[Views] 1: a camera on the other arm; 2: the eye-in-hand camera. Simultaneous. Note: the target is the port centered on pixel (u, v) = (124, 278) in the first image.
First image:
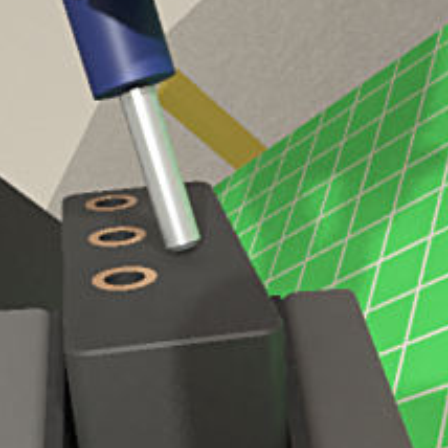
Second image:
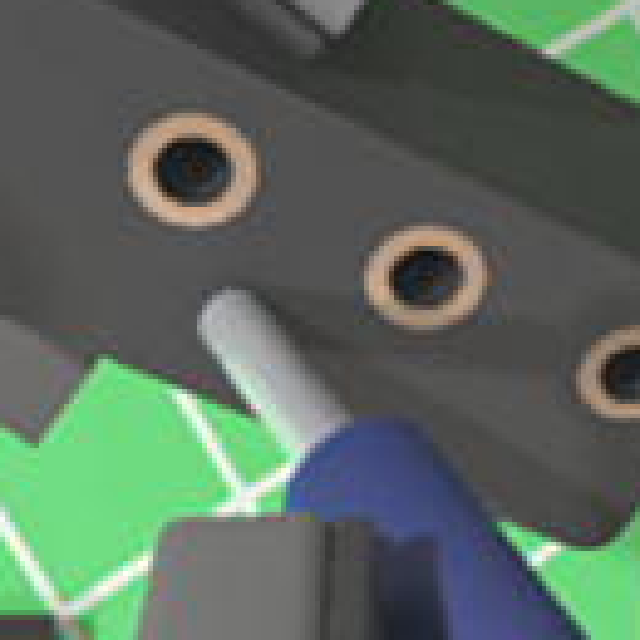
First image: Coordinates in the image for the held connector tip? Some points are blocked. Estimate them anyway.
(184, 248)

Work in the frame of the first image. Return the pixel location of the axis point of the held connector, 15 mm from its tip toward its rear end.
(143, 114)

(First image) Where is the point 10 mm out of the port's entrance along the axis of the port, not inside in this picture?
(113, 184)

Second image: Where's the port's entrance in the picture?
(193, 171)

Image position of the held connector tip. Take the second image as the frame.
(227, 314)

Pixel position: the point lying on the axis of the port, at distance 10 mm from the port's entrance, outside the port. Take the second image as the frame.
(200, 276)

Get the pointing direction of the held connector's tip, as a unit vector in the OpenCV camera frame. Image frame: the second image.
[-0.49, -0.65, 0.58]

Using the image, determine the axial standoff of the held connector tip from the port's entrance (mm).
1 mm

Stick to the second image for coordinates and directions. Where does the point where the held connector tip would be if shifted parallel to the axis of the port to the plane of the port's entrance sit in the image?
(227, 308)

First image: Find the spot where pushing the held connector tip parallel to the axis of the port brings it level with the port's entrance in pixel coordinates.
(185, 254)

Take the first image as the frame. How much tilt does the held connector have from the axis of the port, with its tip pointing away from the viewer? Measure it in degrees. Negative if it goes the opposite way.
-16.7

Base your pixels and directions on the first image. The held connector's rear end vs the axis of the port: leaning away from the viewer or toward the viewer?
Away

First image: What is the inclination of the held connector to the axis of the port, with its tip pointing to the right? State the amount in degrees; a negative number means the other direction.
12.0

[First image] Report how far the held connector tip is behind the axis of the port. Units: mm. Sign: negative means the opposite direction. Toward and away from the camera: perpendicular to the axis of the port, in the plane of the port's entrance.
6

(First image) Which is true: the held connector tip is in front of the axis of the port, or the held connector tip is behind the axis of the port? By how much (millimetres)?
Behind, 6 mm
